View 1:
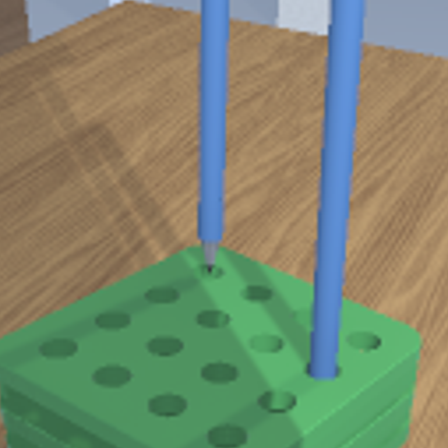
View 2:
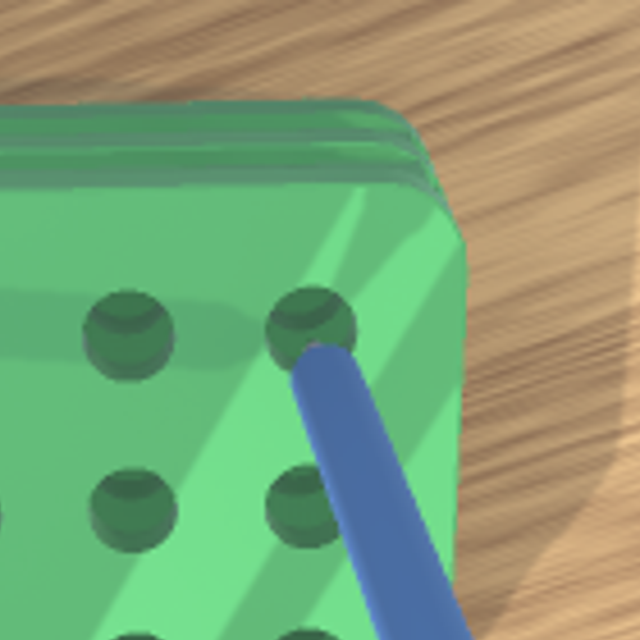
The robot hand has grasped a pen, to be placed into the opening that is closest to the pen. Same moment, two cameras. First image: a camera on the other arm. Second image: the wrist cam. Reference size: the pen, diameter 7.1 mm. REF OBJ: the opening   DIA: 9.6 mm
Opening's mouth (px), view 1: (207, 271)
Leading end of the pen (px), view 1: (209, 272)
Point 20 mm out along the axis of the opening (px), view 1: (205, 208)
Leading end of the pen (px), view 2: (311, 342)
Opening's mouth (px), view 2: (311, 332)
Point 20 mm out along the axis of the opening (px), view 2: (326, 400)
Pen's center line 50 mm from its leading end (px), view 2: (383, 530)
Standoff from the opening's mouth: 0.2 mm
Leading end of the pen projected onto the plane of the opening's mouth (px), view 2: (311, 342)
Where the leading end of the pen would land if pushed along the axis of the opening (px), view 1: (209, 273)
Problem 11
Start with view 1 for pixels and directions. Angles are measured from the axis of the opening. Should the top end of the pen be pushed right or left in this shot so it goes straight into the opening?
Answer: Left.
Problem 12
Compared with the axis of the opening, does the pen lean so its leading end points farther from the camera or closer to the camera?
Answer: Closer
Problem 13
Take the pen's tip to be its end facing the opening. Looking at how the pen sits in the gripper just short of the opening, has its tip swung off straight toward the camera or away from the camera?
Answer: Its tip has swung 2° toward the camera.
